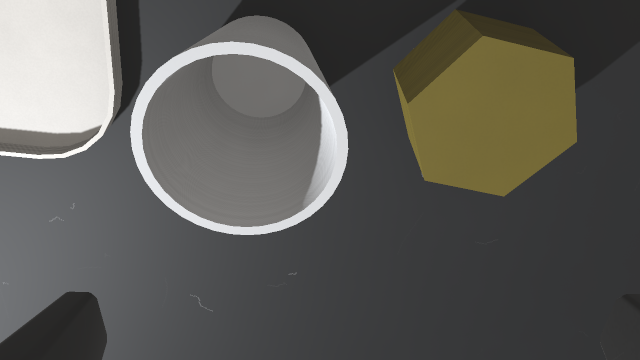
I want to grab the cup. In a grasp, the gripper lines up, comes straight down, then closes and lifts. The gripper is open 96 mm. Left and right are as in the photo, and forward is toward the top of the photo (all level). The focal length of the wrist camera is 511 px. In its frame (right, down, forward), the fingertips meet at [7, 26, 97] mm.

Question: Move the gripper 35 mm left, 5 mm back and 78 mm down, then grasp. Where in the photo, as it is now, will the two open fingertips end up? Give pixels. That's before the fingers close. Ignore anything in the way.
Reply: [80, 149] and [378, 152]

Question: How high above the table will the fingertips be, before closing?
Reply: 70 mm

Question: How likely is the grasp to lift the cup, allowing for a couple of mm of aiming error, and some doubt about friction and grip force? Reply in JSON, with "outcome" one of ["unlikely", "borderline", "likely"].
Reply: {"outcome": "likely"}
